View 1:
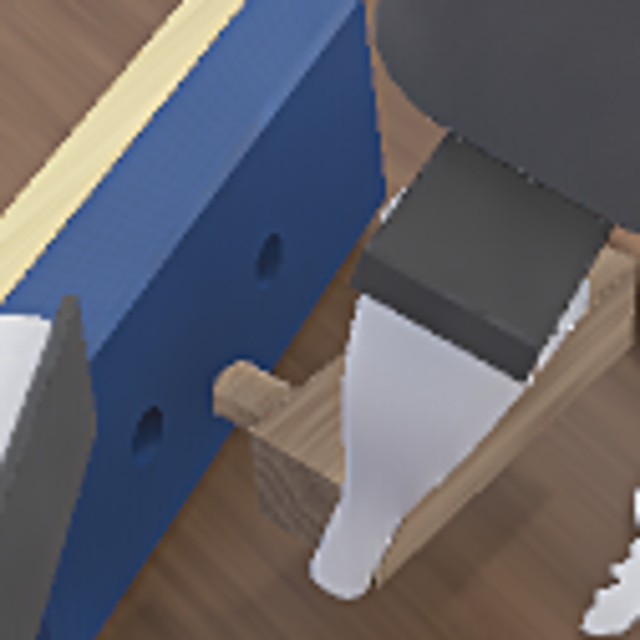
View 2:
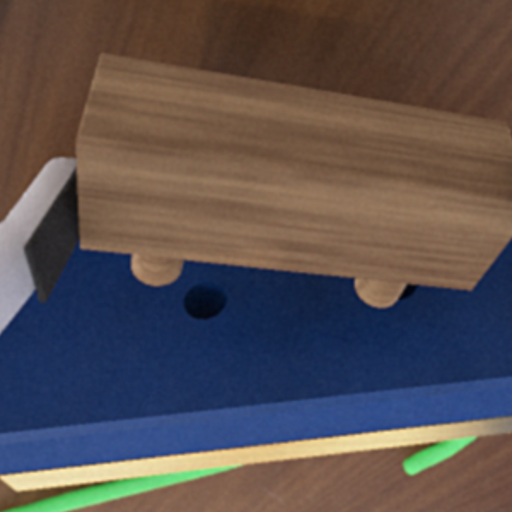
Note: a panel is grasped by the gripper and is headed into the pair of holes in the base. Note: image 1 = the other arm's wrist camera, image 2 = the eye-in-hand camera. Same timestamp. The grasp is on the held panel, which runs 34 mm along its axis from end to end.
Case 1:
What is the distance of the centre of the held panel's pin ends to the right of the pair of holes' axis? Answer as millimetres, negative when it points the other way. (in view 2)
-5
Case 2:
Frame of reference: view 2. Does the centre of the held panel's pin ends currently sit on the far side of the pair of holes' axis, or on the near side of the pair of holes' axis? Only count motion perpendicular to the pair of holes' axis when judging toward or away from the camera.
near side
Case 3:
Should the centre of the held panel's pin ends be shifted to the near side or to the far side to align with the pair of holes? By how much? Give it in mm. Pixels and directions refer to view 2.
7 mm to the far side
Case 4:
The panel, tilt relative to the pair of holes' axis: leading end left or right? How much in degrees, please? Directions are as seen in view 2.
15° left
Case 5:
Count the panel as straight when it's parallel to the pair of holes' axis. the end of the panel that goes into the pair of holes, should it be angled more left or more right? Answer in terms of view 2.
right
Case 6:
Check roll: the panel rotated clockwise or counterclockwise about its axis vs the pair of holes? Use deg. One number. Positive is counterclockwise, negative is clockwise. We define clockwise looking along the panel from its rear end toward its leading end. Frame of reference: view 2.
-4
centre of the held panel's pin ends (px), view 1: (319, 312)
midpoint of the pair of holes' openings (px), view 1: (211, 345)
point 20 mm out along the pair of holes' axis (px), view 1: (334, 380)
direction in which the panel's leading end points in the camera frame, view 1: [-0.79, -0.45, 0.42]
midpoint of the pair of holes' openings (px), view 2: (301, 290)
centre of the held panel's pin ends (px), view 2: (270, 278)
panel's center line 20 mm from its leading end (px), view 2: (296, 201)
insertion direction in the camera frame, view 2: [0.01, 0.63, 0.78]
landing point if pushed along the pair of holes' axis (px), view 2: (275, 324)
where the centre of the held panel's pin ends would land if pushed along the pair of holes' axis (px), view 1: (221, 286)
